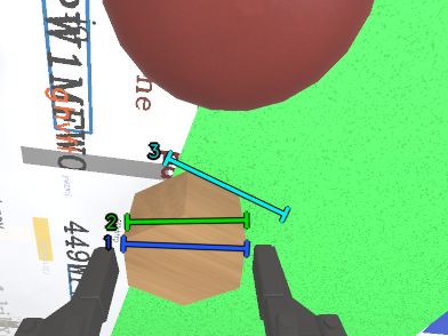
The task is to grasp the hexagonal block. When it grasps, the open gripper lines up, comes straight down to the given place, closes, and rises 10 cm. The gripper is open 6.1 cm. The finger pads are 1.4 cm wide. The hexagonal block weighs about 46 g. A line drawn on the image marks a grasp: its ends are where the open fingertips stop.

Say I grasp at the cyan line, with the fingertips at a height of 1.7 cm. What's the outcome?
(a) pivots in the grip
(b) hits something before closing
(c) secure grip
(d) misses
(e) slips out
d
